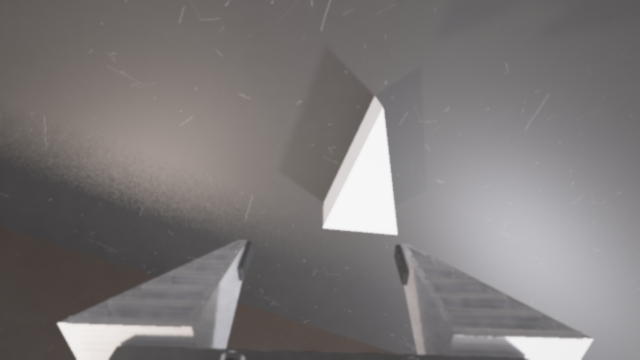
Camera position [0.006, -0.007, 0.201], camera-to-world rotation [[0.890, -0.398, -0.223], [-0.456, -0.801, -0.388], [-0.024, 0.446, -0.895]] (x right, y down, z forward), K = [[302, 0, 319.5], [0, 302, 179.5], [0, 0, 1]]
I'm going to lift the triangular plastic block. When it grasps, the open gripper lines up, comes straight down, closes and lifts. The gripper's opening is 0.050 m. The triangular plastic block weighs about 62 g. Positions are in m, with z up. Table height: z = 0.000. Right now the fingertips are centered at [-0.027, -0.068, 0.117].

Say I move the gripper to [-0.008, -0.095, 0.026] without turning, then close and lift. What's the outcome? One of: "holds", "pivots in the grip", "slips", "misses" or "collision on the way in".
holds

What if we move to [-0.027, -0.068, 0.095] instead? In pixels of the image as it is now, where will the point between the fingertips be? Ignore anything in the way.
[324, 214]

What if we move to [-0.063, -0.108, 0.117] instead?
[289, 344]

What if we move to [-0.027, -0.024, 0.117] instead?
[256, 142]

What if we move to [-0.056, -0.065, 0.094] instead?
[260, 231]
